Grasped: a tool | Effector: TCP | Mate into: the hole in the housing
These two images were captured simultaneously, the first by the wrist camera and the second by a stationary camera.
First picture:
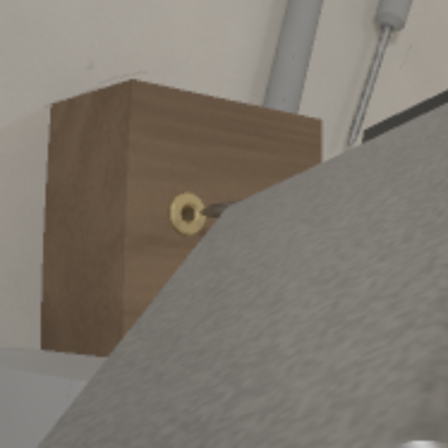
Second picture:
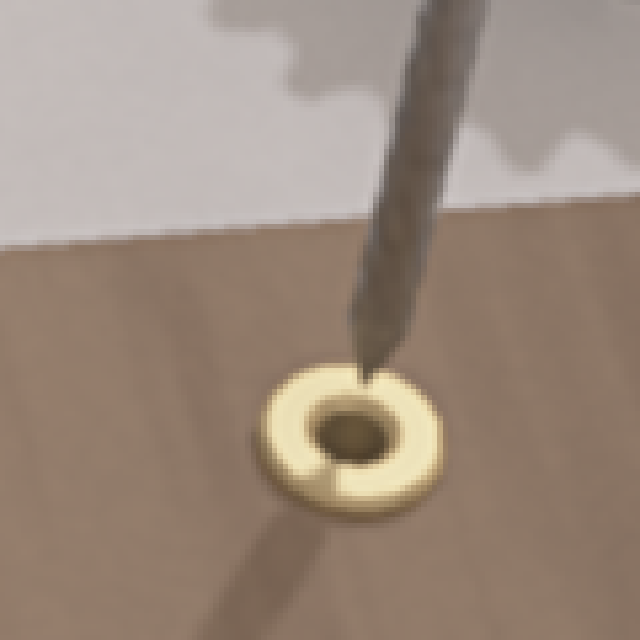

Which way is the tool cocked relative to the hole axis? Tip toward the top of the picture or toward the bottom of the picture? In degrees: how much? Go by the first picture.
0°
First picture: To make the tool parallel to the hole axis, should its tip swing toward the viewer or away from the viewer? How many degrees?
0°
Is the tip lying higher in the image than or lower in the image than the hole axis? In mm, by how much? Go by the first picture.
0.0 mm
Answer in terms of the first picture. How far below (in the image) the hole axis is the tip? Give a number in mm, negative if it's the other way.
0.0
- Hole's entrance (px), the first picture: (189, 213)
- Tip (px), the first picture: (199, 212)
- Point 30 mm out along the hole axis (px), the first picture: (305, 200)
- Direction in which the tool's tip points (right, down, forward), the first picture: [-0.74, 0.18, 0.64]
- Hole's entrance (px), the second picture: (353, 430)
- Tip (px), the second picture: (364, 385)
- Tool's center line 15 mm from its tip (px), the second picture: (424, 130)
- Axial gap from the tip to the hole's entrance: 2.9 mm
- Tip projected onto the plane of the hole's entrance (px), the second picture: (353, 430)
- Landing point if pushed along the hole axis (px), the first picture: (189, 213)
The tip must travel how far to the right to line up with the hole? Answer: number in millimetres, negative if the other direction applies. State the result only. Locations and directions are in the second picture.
0.0
